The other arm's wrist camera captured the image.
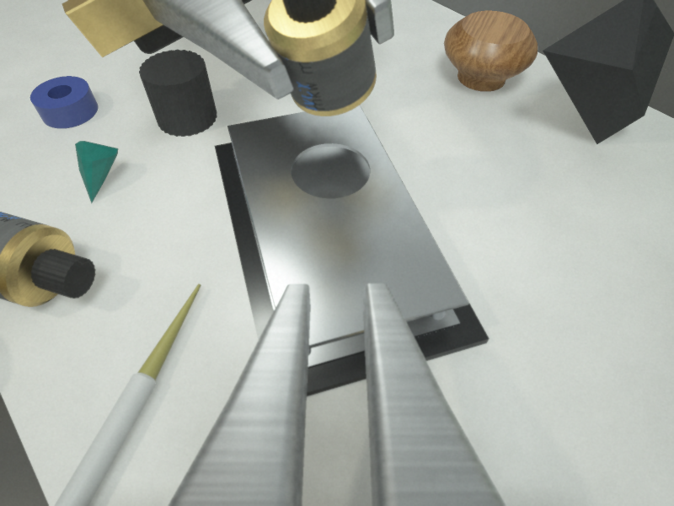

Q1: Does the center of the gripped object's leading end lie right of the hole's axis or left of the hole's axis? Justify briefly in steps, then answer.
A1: Lower end at (334, 85), hole at (330, 169)
Gap along the axis ≈ 35.7 mm
Pushed straight in, it lands at (334, 172)
Its miss has a component of 3.5 px right
Scale that way ≈ 2.73 px/mm
Offset = 3.5 / 2.73 = 1.3 mm
Answer: Right
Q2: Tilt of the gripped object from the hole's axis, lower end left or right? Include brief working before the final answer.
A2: Lower end at (334, 85)
20 mm back along its center line: (319, 31)
If it were straight, that would be at (334, 20)
The difference has a component of 14.9 px left
At about 3.73 px/mm, that's 14.9 / 3.73 = 4.0 mm
Its upper end leans asin(4.0 / 20) = 12° that way, so its lower end points right
Answer: Right
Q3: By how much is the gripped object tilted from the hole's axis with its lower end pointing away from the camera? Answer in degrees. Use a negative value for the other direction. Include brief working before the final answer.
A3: If it were straight, the gripped object would be seen about 57° from end-on
It's seen about 45° from end-on
Its upper end leans 57 - 45 = 12° toward the camera, so its lower end points away from the camera
Answer: 12
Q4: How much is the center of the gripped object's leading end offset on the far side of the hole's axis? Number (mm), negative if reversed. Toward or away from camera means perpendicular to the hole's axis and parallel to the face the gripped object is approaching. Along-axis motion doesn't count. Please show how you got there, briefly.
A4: Lower end at (334, 85), hole at (330, 169)
Gap along the axis ≈ 35.7 mm
Pushed straight in, it lands at (334, 172)
Its miss has a component of 3.0 px toward the camera
Scale that way ≈ 1.89 px/mm
Offset = 3.0 / 1.89 = 1.6 mm
Answer: -1.6
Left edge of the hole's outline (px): (291, 169)
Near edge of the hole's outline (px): (330, 198)
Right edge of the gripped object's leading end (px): (370, 80)
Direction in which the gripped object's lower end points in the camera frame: [0.19, 0.40, 0.90]
